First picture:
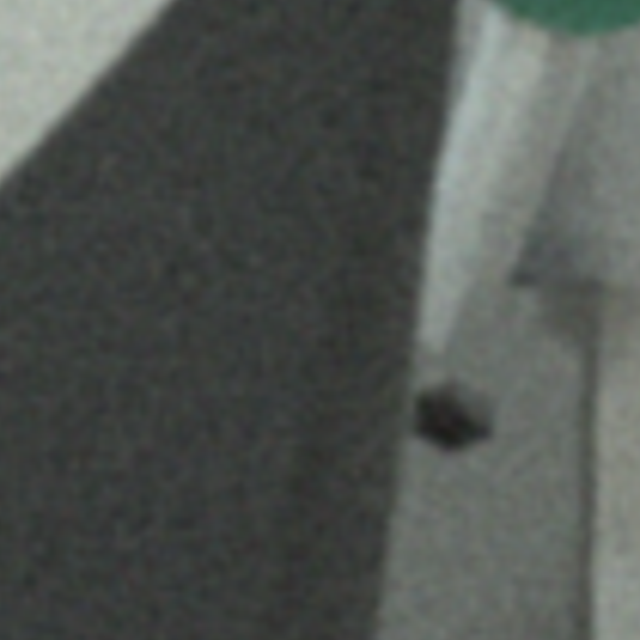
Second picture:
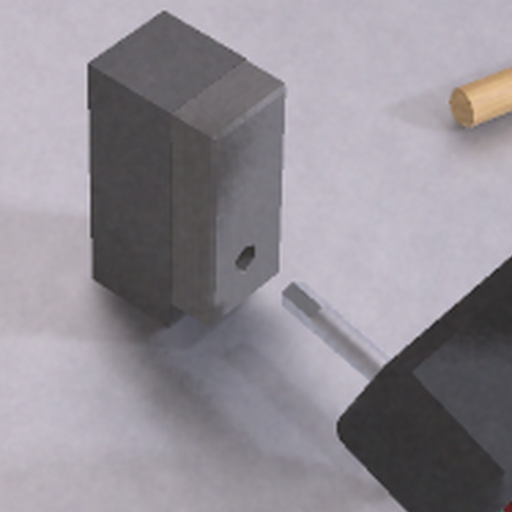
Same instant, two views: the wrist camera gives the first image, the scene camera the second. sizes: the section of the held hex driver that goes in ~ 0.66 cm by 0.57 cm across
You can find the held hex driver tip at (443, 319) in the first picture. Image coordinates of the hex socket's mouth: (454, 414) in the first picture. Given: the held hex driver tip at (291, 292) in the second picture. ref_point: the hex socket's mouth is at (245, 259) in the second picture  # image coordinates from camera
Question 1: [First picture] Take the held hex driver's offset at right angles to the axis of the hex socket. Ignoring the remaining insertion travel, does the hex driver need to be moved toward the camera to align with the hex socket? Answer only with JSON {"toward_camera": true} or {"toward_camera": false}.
{"toward_camera": true}

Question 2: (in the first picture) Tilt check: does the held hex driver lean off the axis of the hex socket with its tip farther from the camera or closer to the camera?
Farther

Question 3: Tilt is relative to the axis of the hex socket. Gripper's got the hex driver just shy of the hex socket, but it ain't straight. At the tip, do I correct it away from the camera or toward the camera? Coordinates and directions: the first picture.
Toward

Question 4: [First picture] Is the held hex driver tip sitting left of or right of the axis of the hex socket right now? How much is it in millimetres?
Left, 0.1 mm
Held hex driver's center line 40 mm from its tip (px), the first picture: (545, 16)
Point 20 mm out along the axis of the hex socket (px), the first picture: (442, 284)
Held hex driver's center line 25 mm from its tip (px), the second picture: (369, 359)
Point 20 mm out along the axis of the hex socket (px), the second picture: (320, 305)
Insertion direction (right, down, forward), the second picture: [-0.79, -0.47, 0.39]
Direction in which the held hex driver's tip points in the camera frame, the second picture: [-0.67, -0.53, 0.52]
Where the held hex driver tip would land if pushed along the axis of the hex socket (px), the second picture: (246, 264)
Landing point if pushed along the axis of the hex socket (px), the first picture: (450, 395)
